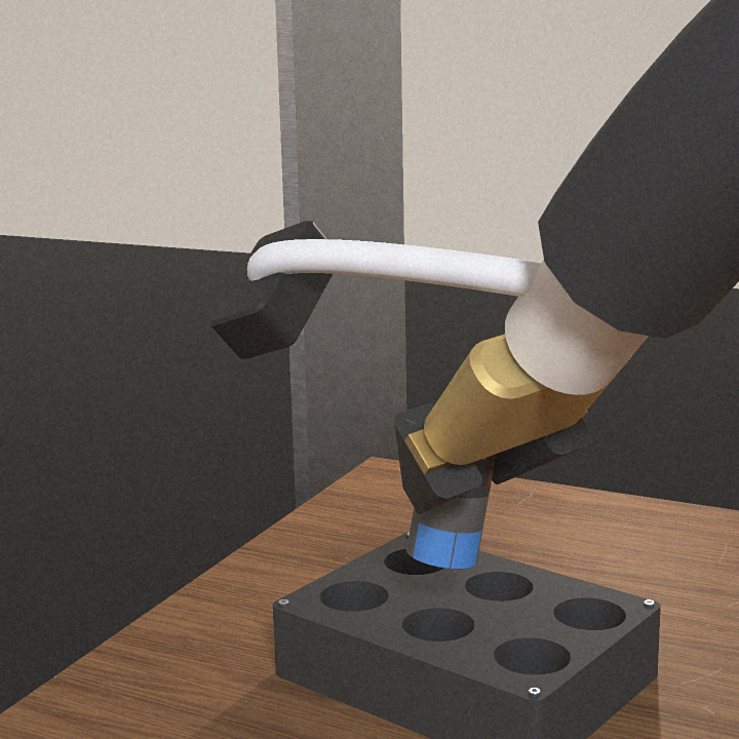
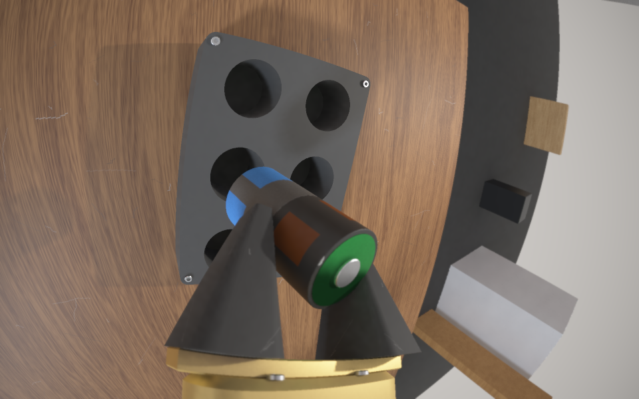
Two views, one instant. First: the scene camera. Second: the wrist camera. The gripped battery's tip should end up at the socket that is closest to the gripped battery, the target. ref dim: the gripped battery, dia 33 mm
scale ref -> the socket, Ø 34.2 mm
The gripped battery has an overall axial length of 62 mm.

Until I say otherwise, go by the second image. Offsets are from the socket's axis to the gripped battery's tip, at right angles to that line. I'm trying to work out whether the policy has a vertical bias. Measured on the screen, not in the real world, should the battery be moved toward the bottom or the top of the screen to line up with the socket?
Top

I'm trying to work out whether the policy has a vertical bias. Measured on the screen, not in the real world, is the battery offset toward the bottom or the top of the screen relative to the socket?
Bottom

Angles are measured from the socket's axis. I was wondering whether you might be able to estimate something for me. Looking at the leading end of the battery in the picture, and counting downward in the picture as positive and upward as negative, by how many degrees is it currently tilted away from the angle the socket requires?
-7°

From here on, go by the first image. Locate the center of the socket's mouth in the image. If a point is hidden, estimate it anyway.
(438, 624)

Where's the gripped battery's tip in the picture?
(441, 556)

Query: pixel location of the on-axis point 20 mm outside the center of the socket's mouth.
(438, 585)

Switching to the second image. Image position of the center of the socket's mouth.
(238, 175)

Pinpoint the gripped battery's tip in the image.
(256, 198)

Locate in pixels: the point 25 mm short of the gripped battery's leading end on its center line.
(285, 223)

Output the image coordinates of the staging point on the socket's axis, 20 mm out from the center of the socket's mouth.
(248, 186)

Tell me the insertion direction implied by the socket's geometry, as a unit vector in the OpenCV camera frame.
[-0.51, -0.34, 0.79]

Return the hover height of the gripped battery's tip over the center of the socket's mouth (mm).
35

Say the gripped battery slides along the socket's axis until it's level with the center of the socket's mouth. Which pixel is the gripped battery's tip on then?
(238, 179)

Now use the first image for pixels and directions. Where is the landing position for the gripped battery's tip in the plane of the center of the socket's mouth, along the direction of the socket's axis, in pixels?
(442, 625)
